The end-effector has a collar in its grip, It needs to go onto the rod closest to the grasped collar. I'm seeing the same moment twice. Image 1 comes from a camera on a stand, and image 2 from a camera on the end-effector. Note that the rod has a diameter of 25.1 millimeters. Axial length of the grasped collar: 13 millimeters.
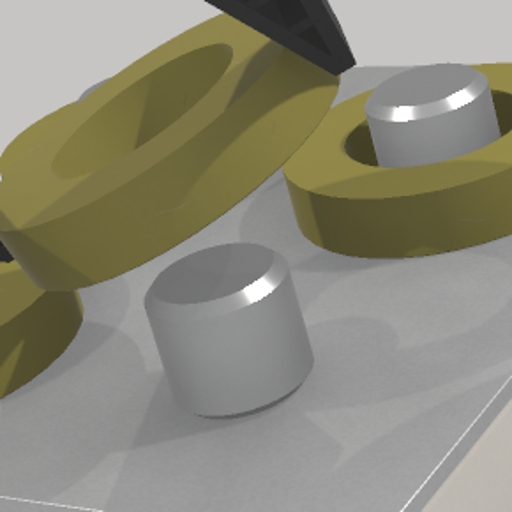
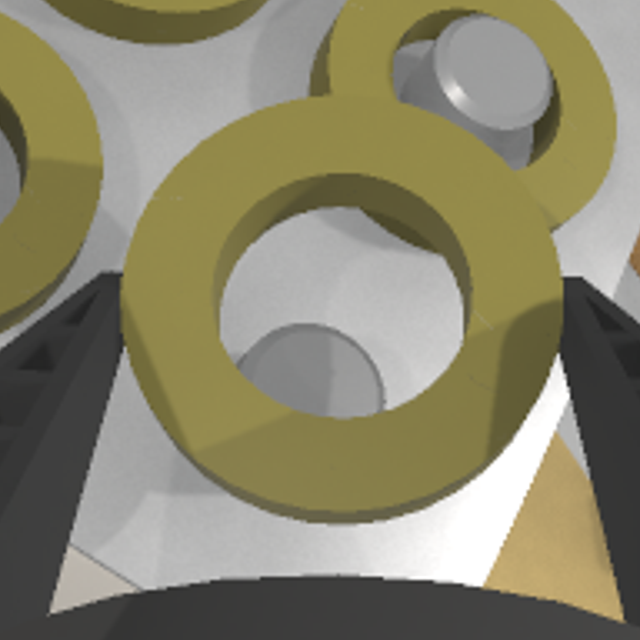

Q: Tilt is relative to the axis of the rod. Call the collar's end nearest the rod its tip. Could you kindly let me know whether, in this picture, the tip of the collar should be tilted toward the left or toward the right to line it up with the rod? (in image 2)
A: The tip should be tilted toward the left.
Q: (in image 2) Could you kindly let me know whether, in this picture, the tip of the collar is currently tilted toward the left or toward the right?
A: The tip is tilted toward the right.
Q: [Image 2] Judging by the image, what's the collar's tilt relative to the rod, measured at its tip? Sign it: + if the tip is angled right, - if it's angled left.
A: 19°
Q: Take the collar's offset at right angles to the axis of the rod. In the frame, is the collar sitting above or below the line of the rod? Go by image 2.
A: Above
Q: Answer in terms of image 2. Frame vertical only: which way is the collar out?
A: Toward the top
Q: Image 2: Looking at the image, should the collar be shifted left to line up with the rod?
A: No
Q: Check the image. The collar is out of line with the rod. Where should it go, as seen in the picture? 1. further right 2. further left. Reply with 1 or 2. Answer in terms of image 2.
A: 1
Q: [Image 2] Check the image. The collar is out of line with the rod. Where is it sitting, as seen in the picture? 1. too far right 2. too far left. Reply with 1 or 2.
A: 2
